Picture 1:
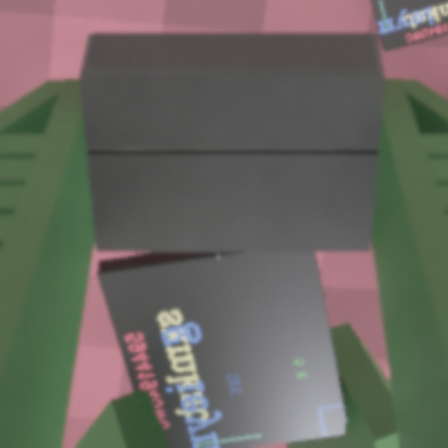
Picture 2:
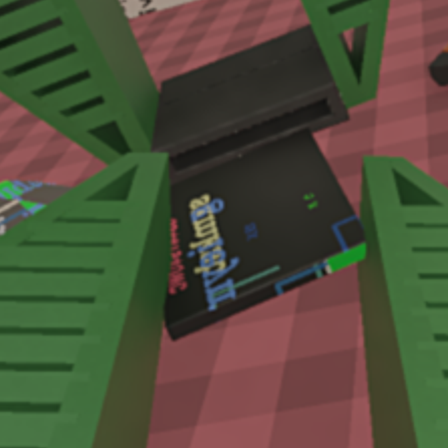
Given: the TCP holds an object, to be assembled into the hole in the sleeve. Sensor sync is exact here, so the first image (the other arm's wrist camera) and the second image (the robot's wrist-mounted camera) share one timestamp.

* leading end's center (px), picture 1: x=204, y=250
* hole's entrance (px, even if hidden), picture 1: x=233, y=230
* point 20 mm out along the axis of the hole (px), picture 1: x=234, y=354
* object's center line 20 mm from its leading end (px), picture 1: x=234, y=374
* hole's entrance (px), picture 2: x=250, y=136
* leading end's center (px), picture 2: x=232, y=165
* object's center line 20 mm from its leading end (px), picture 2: x=254, y=236
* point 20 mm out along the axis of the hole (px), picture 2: x=252, y=216
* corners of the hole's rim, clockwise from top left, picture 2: x=168, y=159, x=326, y=99, x=332, y=114, x=175, y=173
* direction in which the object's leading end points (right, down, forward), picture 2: [-0.17, -0.26, 0.95]
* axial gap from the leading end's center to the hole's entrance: 4.2 mm
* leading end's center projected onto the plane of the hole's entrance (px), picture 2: x=232, y=150
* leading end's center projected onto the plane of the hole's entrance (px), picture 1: x=203, y=222
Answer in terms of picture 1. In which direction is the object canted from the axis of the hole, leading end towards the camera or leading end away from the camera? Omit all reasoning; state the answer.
away
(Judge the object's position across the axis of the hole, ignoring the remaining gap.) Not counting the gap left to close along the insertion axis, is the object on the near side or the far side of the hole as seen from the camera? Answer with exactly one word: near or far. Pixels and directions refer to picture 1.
far
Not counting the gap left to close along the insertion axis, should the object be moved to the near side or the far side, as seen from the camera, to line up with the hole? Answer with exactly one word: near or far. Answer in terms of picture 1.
near
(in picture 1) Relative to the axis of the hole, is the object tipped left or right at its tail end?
right
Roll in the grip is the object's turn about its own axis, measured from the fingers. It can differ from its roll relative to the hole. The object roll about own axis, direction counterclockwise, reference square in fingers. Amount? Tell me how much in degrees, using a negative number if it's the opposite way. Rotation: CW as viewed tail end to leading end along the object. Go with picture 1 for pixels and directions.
21
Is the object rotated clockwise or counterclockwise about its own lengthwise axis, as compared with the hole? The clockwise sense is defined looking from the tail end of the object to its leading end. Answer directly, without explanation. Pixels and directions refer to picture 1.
clockwise
